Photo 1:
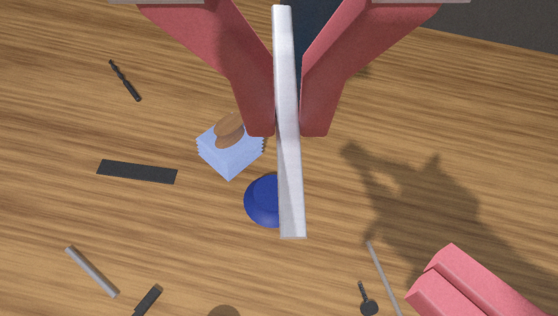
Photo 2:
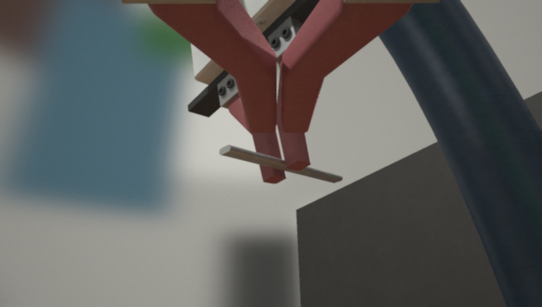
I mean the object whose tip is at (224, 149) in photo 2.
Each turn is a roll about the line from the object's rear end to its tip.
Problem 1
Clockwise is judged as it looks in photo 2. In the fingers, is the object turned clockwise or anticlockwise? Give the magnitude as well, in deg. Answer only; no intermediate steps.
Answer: 7 deg clockwise
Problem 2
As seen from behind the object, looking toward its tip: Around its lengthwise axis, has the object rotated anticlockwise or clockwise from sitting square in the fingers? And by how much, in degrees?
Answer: 7 deg anticlockwise
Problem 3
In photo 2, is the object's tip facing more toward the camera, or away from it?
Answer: Toward
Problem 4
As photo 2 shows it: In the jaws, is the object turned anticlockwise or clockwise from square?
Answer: Clockwise
